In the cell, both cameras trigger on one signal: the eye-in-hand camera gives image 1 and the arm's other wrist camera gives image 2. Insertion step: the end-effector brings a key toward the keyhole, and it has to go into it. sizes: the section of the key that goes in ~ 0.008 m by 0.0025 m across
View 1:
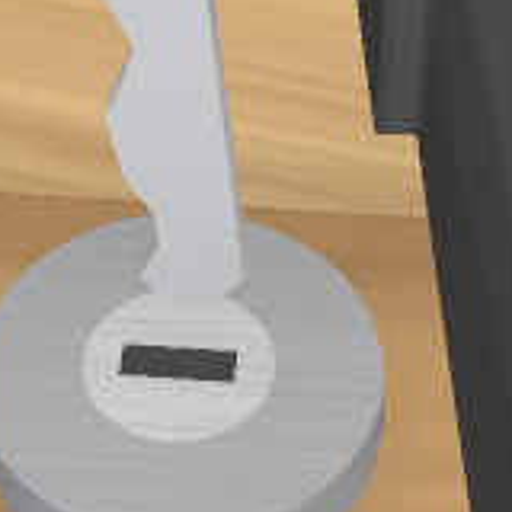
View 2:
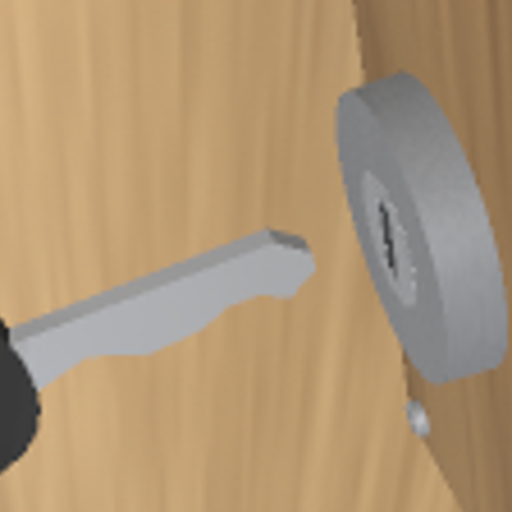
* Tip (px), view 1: (193, 293)
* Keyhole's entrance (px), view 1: (178, 363)
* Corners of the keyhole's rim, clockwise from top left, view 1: (123, 343), (237, 351), (234, 383), (118, 375)
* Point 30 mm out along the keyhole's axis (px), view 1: (161, 51)
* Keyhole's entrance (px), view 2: (388, 239)
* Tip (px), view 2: (310, 253)
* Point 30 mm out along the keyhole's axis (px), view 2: (92, 334)
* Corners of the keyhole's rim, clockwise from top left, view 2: (378, 196), (388, 213), (398, 280), (387, 263)
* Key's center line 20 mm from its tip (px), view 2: (116, 327)
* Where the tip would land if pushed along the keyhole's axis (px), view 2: (387, 228)
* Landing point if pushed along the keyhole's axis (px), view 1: (196, 365)

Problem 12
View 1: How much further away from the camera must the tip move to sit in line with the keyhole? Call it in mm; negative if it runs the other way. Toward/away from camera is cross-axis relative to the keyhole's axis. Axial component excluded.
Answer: 0.3

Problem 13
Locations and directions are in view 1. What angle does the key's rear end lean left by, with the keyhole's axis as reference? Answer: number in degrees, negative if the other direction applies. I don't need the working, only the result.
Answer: 4

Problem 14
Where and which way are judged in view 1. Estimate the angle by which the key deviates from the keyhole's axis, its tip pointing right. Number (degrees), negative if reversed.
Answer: 4

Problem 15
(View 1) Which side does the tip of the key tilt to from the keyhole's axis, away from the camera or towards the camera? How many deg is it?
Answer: 1 degree towards
